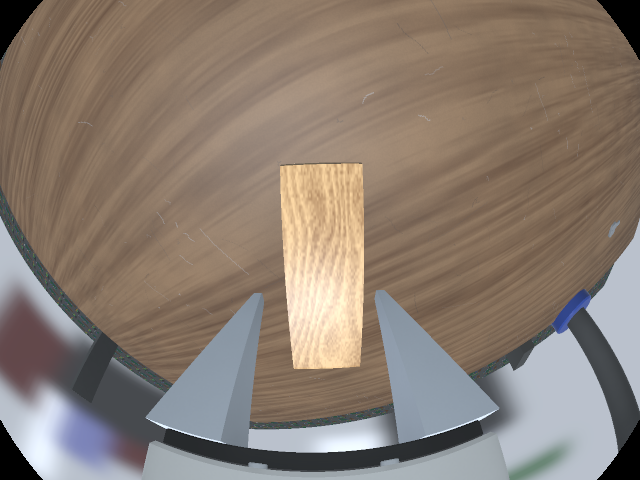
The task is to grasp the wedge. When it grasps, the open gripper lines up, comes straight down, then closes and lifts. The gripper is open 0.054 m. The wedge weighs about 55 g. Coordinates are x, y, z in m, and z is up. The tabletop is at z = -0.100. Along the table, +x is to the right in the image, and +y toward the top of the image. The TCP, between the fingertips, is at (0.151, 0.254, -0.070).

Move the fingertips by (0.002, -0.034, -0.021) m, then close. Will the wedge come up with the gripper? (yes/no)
yes

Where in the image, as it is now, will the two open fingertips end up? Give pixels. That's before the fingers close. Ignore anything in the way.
(279, 310) and (363, 308)

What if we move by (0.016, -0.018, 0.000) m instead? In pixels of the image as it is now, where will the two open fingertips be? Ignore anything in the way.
(299, 320) and (398, 314)

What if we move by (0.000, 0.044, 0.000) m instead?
(246, 213) and (391, 210)

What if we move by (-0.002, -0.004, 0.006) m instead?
(258, 311) and (372, 309)
